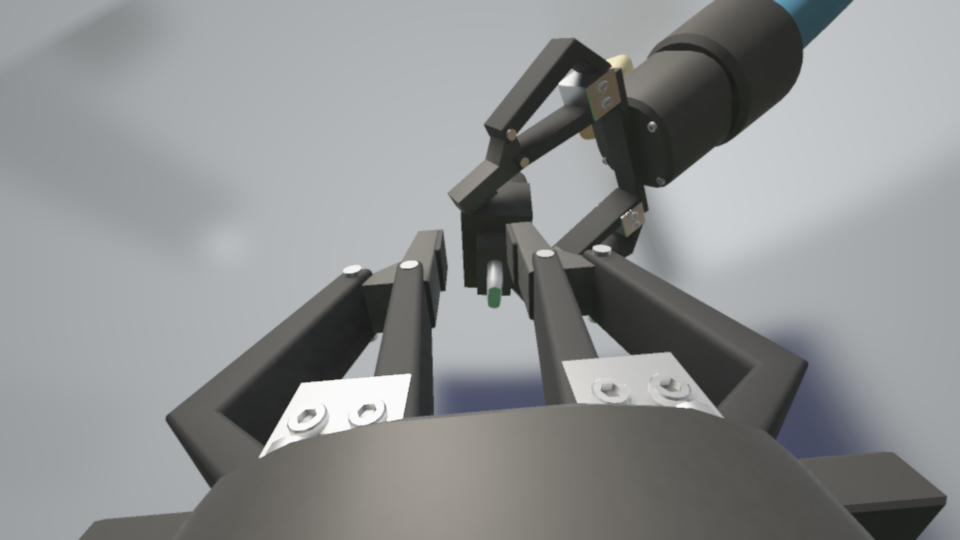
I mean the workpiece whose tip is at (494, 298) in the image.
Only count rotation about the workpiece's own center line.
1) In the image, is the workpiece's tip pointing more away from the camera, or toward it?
Toward
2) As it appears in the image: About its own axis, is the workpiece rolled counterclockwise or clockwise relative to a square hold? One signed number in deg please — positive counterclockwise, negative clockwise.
-27
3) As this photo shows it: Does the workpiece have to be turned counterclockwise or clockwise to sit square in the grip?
Counterclockwise
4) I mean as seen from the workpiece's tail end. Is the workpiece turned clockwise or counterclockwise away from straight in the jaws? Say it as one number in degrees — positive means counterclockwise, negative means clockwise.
27
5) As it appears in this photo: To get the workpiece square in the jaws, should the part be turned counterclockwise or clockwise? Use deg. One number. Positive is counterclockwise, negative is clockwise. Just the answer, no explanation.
27
